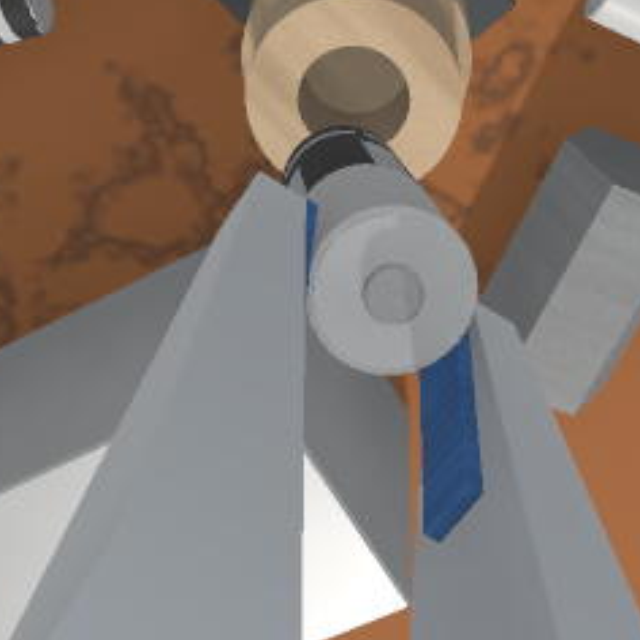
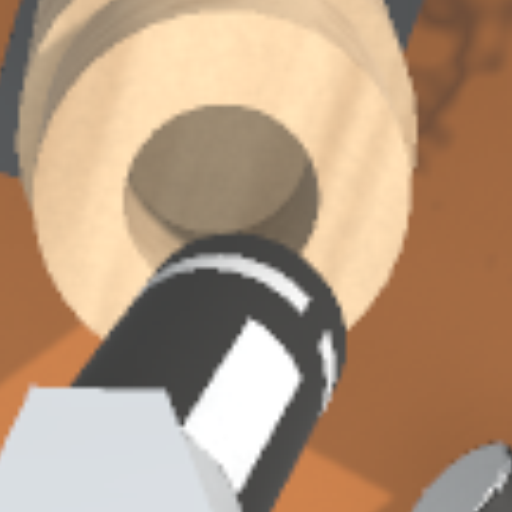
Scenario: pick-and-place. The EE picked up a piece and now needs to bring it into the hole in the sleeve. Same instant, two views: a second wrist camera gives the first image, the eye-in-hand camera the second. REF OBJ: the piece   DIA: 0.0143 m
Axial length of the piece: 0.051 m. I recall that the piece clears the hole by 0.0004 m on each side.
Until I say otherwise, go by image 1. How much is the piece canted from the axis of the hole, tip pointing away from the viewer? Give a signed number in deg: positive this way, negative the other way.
15

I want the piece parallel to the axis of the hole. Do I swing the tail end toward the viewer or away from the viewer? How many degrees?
away, 15°

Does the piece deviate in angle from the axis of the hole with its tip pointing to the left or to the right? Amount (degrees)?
left, 5°

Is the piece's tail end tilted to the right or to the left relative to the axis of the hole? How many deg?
right, 5°
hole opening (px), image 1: [353, 100]
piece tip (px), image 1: [342, 186]
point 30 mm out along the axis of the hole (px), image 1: [347, 195]
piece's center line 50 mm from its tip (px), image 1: [392, 292]
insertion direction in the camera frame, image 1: [0.03, -0.47, 0.88]
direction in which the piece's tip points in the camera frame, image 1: [-0.09, -0.23, 0.97]
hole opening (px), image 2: [221, 201]
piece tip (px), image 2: [242, 333]
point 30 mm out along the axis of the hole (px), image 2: [232, 348]
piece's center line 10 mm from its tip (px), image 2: [204, 394]
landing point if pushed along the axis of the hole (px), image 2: [230, 205]
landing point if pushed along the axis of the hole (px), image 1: [348, 103]
